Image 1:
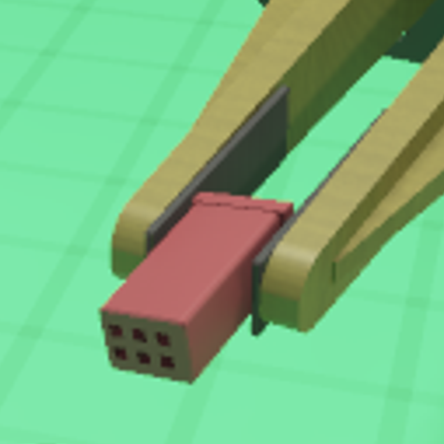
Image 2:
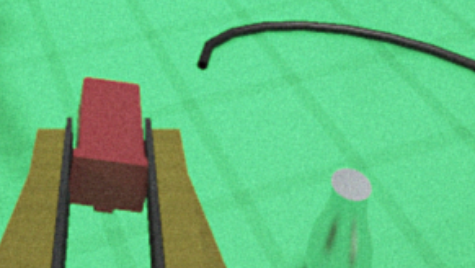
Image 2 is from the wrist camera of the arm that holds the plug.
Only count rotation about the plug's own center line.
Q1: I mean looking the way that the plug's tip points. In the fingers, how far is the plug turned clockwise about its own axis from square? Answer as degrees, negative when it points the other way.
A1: +8.6
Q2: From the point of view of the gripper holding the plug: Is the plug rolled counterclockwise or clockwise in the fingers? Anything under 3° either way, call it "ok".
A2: clockwise
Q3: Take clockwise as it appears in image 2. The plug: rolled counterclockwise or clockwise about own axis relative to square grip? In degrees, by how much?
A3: 8.6° clockwise
